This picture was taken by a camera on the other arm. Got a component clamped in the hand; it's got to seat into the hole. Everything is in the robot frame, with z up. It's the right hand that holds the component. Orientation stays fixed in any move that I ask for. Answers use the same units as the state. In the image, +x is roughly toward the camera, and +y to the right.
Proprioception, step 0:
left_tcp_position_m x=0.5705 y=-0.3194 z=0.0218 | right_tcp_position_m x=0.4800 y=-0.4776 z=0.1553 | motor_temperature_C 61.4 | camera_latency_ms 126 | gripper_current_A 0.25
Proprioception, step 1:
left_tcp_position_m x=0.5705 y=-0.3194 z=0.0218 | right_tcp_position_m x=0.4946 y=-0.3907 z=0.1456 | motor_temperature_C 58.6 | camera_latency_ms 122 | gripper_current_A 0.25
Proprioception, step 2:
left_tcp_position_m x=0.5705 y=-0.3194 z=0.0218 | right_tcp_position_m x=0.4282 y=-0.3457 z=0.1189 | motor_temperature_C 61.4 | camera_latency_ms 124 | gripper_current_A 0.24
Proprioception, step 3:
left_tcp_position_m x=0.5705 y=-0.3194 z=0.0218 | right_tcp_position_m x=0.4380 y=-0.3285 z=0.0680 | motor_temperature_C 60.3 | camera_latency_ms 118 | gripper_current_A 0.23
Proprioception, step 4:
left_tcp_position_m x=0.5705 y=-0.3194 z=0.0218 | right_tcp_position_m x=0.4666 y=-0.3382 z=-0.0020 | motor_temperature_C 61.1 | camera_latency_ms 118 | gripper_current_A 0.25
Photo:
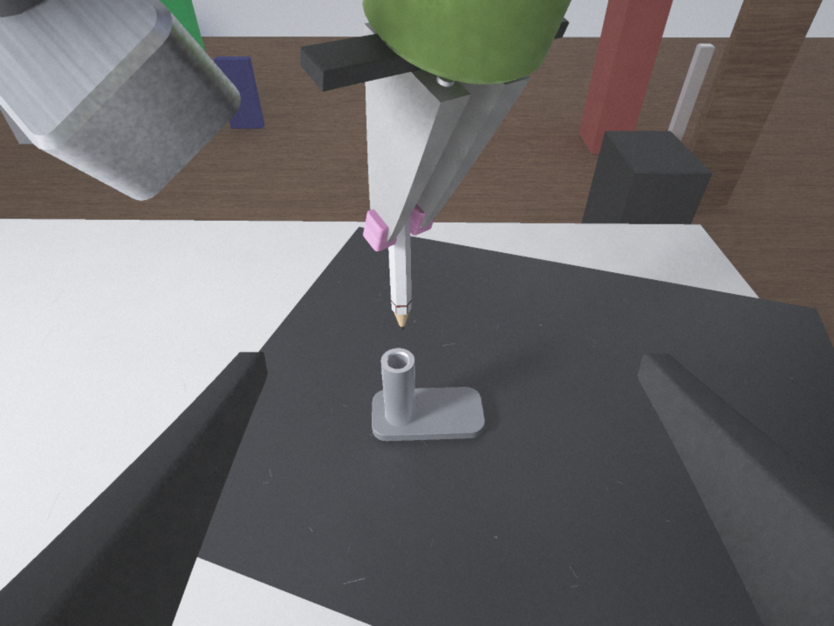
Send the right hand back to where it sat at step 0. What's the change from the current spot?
x=0.0134 y=-0.1394 z=0.1573
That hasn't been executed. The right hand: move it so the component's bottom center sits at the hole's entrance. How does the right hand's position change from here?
x=0.0152 y=-0.0021 z=-0.0079
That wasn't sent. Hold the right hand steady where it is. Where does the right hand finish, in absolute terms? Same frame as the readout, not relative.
x=0.4666 y=-0.3382 z=-0.0020
